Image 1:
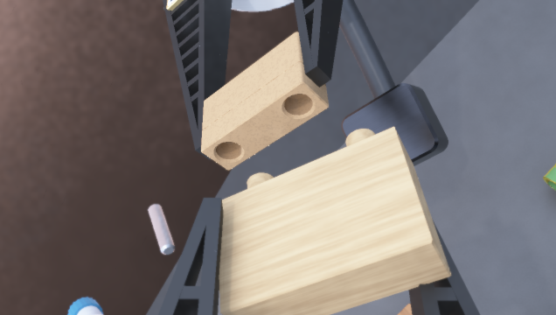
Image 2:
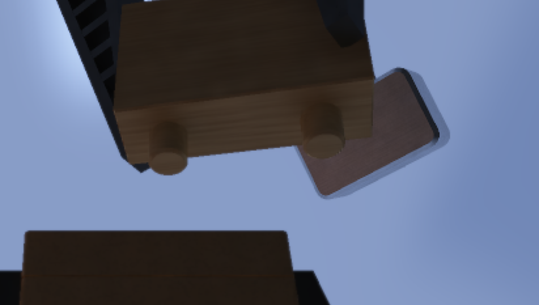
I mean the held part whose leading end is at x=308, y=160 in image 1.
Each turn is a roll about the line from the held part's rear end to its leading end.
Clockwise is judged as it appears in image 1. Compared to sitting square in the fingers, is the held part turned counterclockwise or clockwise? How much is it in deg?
28° counterclockwise
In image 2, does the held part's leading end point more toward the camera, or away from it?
Toward
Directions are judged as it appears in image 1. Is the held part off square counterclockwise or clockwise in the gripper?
Counterclockwise
